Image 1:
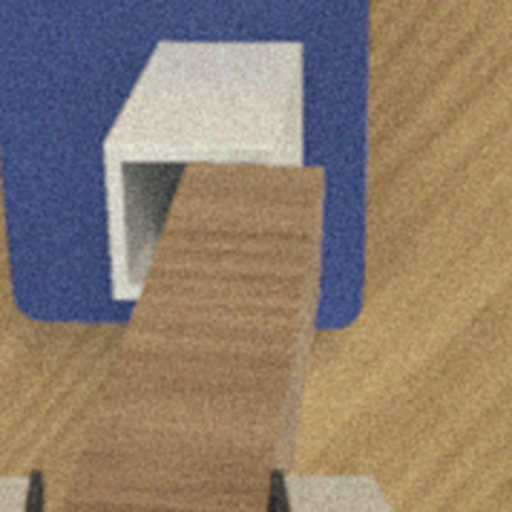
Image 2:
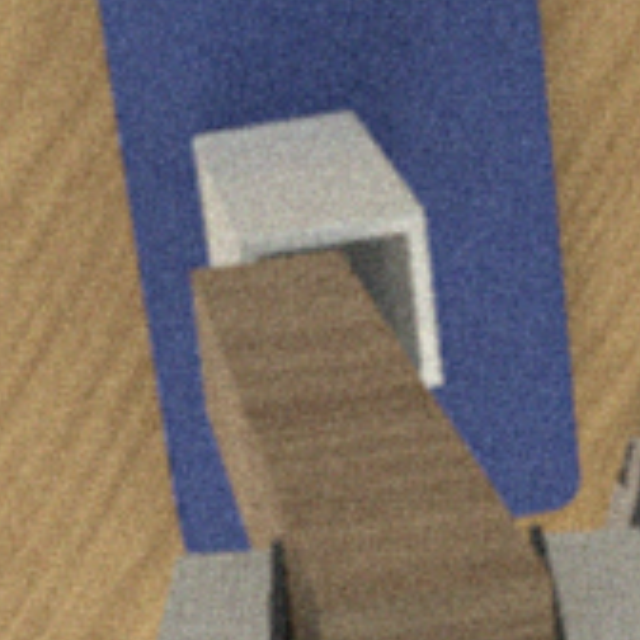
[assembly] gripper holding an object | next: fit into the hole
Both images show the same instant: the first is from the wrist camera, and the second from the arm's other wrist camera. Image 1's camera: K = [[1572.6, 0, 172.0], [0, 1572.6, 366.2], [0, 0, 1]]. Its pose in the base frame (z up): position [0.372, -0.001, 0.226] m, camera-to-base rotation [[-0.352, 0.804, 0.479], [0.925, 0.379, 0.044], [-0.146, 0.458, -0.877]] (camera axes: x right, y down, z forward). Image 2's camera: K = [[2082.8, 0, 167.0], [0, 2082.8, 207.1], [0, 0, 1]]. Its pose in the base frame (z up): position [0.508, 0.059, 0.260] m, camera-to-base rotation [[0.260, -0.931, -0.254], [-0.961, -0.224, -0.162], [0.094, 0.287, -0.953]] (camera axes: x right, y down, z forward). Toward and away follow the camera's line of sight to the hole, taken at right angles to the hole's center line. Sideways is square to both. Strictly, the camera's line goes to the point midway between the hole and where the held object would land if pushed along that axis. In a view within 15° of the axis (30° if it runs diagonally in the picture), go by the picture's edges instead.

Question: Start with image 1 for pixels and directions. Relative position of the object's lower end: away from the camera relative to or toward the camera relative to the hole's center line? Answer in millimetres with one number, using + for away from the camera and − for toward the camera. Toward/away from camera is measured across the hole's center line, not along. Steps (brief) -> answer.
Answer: Image 1: tip at (254, 226), hole at (191, 226)
Image 2: tip at (272, 330), hole at (341, 314)
Let g be the gap along the axis, d the offset away from image 1's camera, and s the offset to the right in image 1
s ≈ 7.1 mm
In image 1 it looks -2.4 mm out along the axis: 0.4 g + 0.91 d - 0.04 s = -2.4
In image 2 it looks -1.8 mm out along the axis: 0.38 g - 0.75 d - 0.55 s = -1.8
Solving: g = 0.5 mm, d = -2.5 mm
Final answer: -2.5

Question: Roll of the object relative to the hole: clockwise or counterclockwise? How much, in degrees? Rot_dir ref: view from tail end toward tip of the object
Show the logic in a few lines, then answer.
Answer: Across its tip, its midline runs from (188, 223) to (321, 229)
Matched to the hole, that would run from (188, 225) to (321, 227)
So it's rolled about 2° clockwise
Final answer: clockwise, 2°

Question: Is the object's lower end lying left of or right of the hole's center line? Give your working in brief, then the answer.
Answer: Tip at (254, 226), hole at (191, 226)
Gap along the axis ≈ 0.5 mm
Pushed straight in, it lands at (255, 224)
Its miss has a component of 60.5 px right
Scale that way ≈ 8.51 px/mm
Offset = 60.5 / 8.51 = 7.1 mm
Final answer: right

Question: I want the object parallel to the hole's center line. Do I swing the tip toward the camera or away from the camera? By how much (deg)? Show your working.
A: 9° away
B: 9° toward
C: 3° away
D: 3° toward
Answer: If it were straight, the object would be seen about 23° from end-on
It's seen about 26° from end-on
Its tail end leans 26 - 23 = 3° away from the camera, so its tip points toward the camera
Final answer: C
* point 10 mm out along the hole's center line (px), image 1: (179, 259)
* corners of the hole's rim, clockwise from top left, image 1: (120, 160), (258, 162), (260, 289), (127, 286)
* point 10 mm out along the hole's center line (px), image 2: (358, 347)
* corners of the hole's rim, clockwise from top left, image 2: (257, 255), (407, 230), (423, 371), (276, 396)
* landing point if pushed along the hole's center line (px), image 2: (271, 329)
